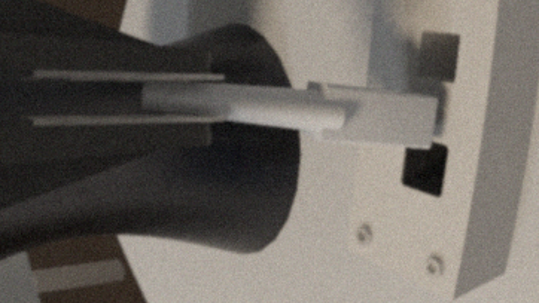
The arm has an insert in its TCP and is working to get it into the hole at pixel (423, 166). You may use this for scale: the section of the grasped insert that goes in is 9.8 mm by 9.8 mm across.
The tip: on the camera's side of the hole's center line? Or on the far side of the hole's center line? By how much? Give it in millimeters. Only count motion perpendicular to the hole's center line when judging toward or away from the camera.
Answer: 2.5 mm to the camera's side
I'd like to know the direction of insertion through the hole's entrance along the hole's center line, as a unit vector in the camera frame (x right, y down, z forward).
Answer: [0.74, -0.01, 0.68]
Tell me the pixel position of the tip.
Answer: (421, 119)
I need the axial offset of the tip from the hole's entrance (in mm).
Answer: 2.4
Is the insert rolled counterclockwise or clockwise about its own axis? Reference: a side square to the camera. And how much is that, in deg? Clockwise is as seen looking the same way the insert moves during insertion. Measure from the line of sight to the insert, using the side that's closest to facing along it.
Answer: 5° clockwise
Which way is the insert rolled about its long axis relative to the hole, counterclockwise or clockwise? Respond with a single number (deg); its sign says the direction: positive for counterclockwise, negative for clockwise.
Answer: 3
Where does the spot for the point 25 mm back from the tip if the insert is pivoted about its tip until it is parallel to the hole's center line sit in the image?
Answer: (325, 125)
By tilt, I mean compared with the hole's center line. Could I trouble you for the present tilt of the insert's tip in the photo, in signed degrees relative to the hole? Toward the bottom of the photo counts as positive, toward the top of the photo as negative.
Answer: +8°
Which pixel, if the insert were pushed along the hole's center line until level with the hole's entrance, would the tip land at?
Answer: (428, 119)
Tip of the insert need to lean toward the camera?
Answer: No
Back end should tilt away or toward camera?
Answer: toward
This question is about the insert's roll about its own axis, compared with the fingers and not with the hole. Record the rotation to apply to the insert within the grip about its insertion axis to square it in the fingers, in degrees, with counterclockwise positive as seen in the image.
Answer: +6°
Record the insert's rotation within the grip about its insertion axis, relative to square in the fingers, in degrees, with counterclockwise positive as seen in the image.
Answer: -6°
